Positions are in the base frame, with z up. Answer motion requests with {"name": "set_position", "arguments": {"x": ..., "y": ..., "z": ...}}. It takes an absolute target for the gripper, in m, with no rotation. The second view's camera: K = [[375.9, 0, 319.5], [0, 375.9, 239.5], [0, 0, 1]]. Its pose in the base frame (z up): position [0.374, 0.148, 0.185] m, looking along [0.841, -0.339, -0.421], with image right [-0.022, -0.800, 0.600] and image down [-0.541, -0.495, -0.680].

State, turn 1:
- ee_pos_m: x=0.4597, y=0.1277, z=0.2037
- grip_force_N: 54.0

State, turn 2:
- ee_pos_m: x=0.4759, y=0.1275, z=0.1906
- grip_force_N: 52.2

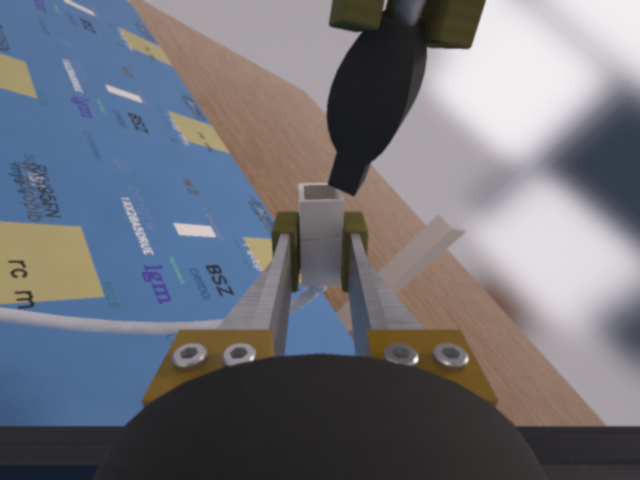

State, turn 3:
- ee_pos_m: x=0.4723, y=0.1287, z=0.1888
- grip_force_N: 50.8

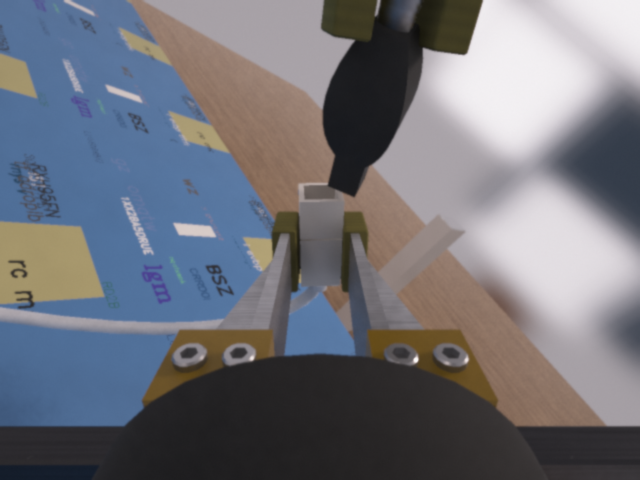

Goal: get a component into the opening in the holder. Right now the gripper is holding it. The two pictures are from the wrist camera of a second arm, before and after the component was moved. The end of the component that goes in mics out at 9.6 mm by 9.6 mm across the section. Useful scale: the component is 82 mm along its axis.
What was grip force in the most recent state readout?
50.8 N
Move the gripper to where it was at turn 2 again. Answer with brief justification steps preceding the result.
Now at x=0.4723, y=0.1287, z=0.1888
Move by x=0.0036, y=-0.0012, z=0.0018
x: 0.4723 + 0.0036 = 0.4759
y: 0.1287 - 0.0012 = 0.1275
z: 0.1888 + 0.0018 = 0.1906
So: {"name": "set_position", "arguments": {"x": 0.4759, "y": 0.1275, "z": 0.1906}}
